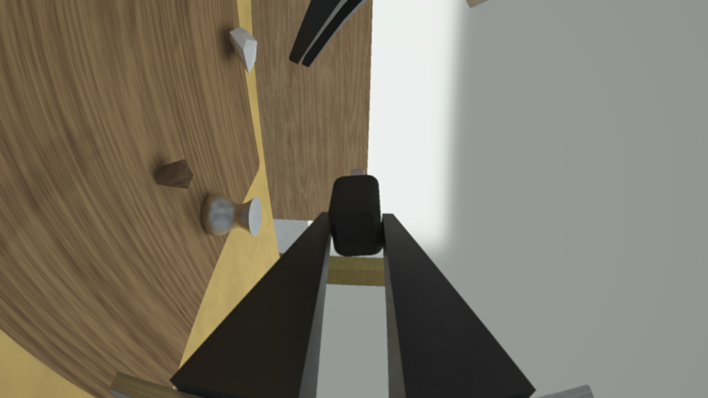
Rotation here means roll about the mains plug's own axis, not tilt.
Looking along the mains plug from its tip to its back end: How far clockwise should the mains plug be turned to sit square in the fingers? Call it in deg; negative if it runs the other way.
-7
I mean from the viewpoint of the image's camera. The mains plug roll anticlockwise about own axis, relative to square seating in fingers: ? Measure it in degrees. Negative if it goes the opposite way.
+7
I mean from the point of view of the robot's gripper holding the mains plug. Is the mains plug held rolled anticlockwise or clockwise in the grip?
anticlockwise
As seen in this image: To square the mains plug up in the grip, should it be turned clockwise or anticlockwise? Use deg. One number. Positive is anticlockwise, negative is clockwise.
-7
